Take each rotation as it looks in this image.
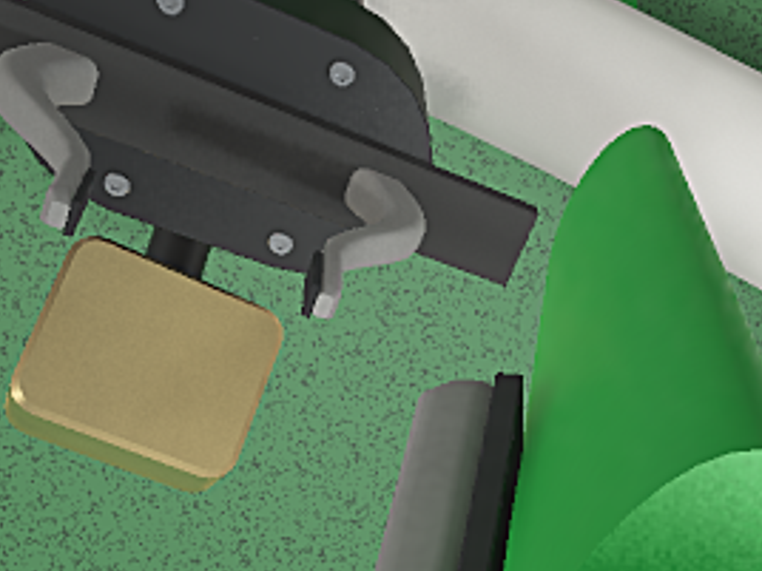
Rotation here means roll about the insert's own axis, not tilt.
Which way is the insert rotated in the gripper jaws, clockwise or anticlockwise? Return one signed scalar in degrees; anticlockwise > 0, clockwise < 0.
-20

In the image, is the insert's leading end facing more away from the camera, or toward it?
away
